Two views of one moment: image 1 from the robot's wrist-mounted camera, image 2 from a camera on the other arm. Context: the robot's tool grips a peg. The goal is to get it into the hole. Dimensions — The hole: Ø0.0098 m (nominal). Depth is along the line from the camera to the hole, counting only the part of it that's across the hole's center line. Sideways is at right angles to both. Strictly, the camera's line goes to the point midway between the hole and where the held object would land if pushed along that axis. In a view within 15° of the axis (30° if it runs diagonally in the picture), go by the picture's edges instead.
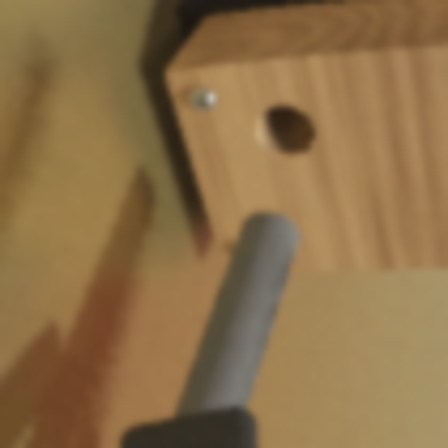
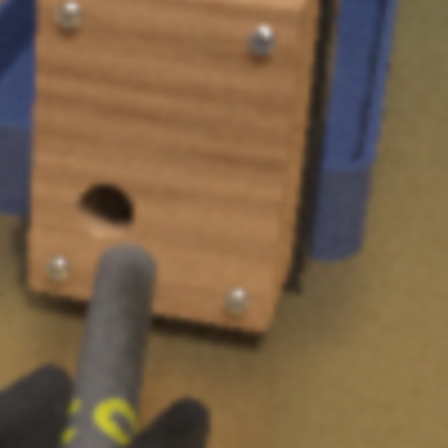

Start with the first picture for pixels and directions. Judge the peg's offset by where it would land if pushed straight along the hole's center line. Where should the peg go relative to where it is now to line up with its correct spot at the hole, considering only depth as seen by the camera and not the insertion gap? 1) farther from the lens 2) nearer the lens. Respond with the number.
2

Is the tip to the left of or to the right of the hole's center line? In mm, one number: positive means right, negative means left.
4.8

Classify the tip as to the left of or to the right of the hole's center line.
right

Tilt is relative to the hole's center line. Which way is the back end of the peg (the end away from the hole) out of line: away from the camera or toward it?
Away from the camera
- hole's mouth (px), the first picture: (285, 131)
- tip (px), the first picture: (271, 232)
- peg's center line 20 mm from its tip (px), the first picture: (238, 326)
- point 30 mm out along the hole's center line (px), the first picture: (238, 227)
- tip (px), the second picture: (126, 269)
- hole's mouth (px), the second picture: (106, 210)
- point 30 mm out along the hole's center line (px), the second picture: (50, 295)
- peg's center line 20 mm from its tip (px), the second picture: (115, 341)
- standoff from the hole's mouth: 18.1 mm
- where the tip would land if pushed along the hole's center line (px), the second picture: (155, 218)
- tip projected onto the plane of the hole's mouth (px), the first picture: (296, 174)

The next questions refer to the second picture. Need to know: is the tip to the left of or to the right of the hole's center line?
right

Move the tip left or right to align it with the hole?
left
